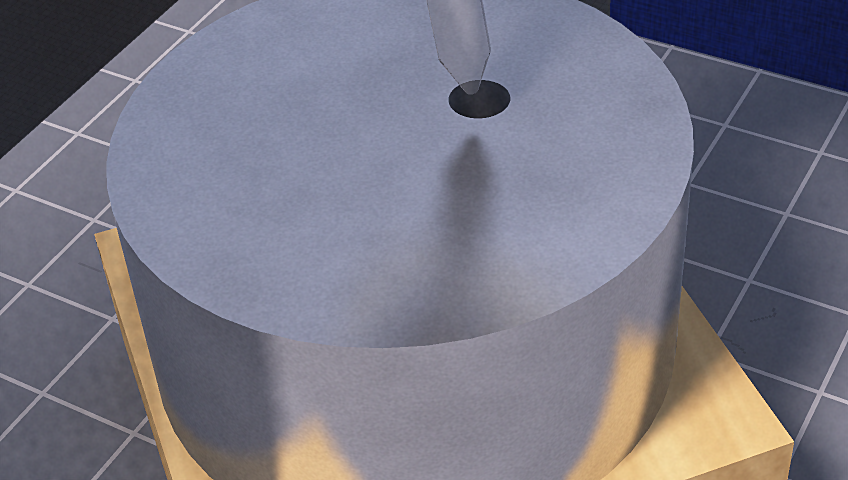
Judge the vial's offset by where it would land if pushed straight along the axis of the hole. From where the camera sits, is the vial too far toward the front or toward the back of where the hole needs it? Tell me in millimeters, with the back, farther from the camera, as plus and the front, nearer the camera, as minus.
-5.3 mm
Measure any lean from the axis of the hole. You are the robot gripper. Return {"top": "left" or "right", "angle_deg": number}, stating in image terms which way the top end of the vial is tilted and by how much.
{"top": "left", "angle_deg": 7}
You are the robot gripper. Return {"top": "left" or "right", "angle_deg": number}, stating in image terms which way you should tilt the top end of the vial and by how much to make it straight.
{"top": "right", "angle_deg": 7}
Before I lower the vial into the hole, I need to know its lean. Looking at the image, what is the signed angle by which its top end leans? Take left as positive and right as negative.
7°
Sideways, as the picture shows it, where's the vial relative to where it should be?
Too far left
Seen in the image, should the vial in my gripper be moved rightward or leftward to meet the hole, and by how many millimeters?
Rightward, 1.5 mm
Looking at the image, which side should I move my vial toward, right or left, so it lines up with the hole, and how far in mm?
Right, 1.5 mm
